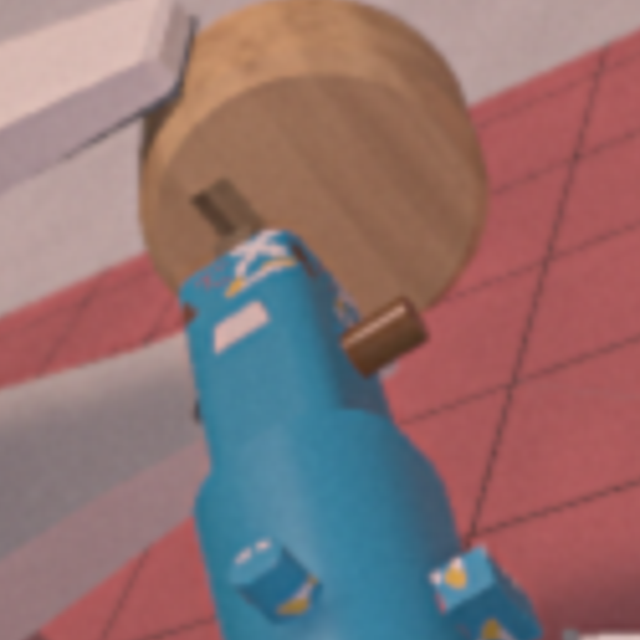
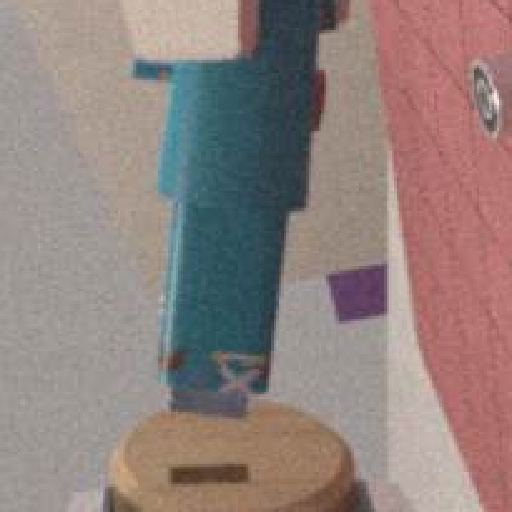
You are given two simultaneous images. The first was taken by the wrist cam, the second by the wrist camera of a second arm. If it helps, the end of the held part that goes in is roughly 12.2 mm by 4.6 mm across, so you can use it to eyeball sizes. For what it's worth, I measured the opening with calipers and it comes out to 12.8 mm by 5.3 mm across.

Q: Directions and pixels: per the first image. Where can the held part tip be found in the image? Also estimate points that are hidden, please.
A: (259,267)

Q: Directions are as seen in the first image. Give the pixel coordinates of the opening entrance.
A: (240,226)

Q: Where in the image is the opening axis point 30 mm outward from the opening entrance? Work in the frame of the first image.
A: (252,388)

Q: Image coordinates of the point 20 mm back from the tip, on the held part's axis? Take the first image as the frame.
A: (292,393)

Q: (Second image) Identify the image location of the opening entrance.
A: (209,474)

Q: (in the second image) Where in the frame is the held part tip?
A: (207,409)

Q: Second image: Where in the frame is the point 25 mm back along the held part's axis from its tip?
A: (223,258)

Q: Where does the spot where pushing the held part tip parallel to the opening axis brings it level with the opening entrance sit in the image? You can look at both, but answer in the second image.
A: (209,467)

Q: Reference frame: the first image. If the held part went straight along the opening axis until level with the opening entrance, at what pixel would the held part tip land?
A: (255,217)

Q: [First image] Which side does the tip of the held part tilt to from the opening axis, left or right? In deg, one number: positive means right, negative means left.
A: -6

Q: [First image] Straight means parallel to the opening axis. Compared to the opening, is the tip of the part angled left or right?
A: Left.

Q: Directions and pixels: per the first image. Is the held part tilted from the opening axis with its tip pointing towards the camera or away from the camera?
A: towards

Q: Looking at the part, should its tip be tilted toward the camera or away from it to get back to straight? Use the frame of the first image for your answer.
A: away
